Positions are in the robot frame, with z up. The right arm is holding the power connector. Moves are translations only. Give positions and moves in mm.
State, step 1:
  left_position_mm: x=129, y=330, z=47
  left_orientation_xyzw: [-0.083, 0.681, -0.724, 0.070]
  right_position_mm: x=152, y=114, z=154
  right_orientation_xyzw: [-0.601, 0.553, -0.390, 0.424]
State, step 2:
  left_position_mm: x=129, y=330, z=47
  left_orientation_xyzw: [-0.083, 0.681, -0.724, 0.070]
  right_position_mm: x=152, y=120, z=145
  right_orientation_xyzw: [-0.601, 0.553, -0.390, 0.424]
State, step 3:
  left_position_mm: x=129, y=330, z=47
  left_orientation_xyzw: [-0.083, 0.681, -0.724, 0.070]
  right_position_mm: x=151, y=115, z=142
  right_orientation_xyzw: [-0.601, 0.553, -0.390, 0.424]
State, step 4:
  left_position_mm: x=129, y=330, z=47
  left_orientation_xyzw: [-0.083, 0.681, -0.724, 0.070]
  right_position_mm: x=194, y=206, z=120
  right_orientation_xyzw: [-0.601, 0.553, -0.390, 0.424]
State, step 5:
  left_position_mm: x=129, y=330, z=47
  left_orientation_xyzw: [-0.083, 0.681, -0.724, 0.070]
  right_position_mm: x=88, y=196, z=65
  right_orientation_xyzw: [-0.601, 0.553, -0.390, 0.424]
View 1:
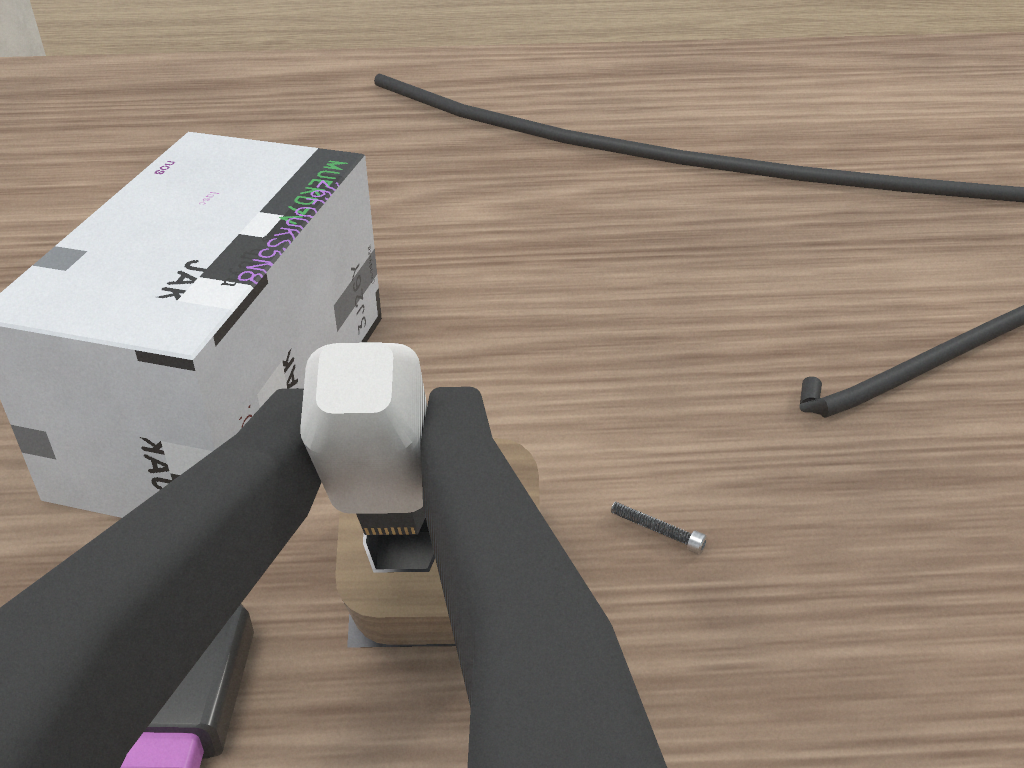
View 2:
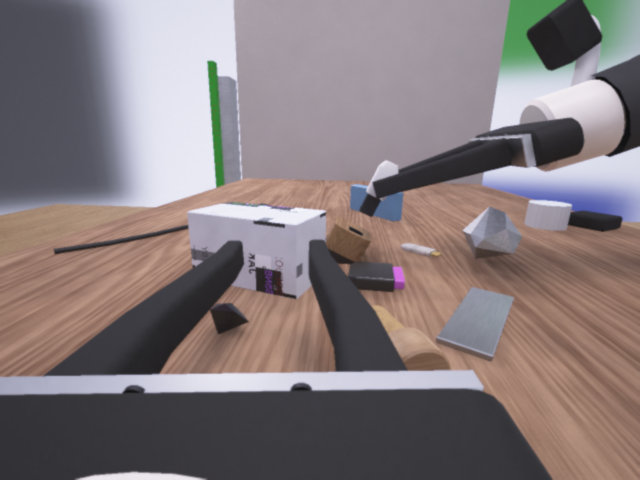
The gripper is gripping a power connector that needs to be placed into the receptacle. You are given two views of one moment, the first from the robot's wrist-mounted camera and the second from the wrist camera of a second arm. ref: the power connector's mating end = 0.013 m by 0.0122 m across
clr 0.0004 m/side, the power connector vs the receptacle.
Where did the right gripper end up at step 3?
x=151, y=115, z=142

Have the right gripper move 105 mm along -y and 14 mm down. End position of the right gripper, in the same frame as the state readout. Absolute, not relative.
x=88, y=91, z=51
